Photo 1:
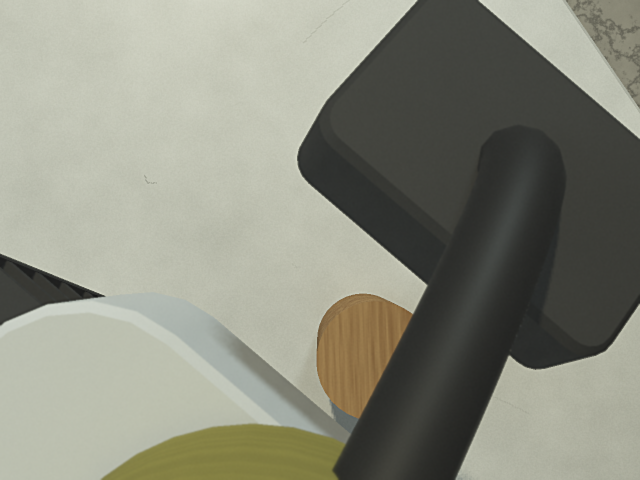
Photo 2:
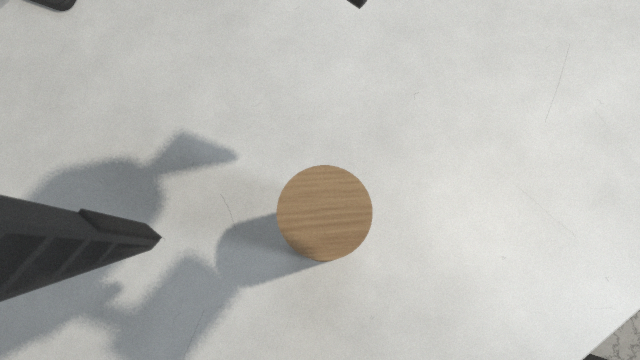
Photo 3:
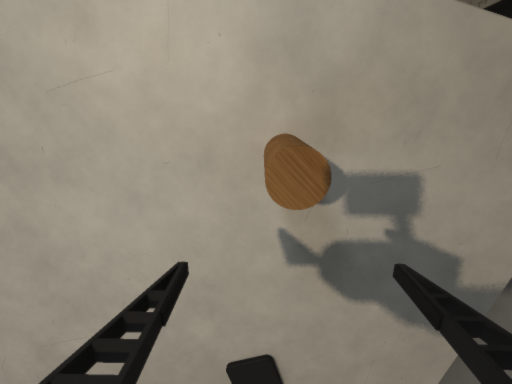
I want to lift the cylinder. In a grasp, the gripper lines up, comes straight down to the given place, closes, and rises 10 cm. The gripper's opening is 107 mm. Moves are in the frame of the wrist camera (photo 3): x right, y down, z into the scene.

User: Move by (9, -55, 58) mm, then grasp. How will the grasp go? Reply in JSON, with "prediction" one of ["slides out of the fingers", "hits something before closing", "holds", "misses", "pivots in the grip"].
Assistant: {"prediction": "holds"}

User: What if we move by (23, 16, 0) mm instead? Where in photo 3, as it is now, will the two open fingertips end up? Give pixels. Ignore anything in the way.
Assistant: (232, 297) and (438, 300)
